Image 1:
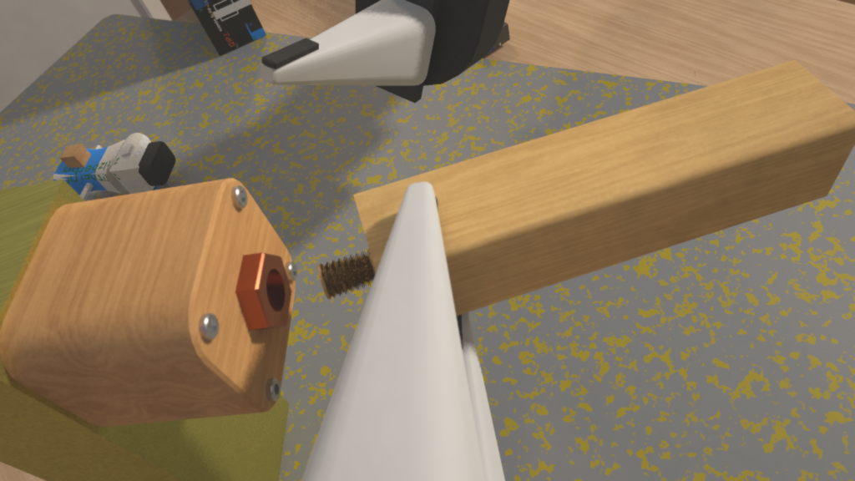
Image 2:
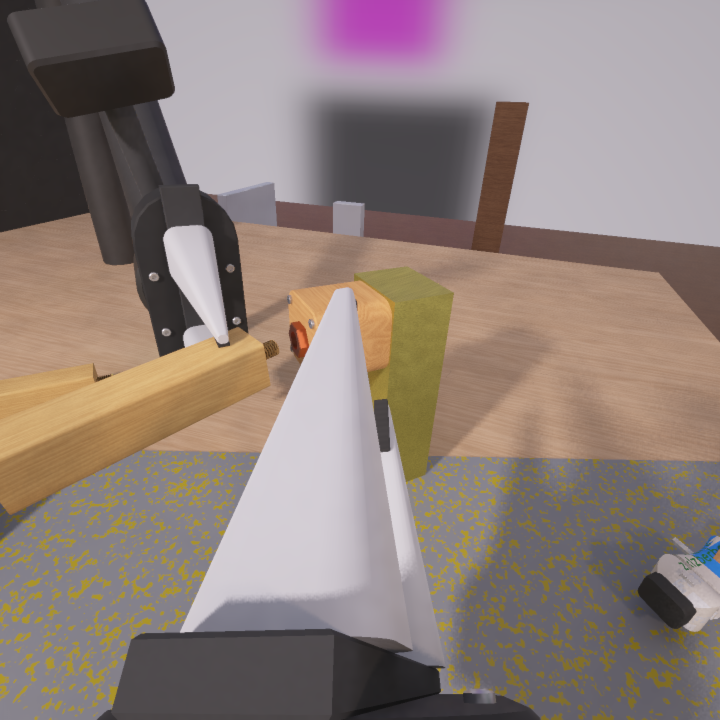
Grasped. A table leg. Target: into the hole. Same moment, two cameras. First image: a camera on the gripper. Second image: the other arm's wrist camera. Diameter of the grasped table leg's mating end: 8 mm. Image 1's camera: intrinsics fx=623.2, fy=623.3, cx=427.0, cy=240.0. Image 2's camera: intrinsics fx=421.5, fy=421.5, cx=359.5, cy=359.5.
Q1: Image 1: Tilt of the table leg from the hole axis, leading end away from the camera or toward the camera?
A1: toward
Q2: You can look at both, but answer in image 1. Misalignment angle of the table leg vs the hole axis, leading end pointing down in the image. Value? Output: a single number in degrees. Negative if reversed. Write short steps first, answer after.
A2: Leading end at [322, 282]
50 mm back along its center line: [548, 211]
If it were straight, that would be at [566, 251]
The difference has a component of 44.1 px up in the image
At about 4.89 px/mm, that's 44.1 / 4.89 = 9.0 mm
Its rear end leans asin(9.0 / 50) = 10° that way, so its leading end points down in the image
Answer: +10
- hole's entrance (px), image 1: [276, 290]
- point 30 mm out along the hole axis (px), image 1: [416, 272]
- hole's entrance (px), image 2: [294, 340]
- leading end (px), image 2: [275, 347]
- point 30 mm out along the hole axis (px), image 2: [231, 352]
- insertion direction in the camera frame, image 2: [0.89, -0.20, 0.40]
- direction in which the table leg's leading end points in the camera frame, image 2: [0.74, -0.39, 0.55]
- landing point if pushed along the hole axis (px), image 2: [294, 343]
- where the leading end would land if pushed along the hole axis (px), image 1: [278, 287]
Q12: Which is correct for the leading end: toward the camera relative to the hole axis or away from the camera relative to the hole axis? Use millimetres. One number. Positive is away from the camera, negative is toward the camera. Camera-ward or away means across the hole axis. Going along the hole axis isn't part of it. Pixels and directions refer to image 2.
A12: -0.6
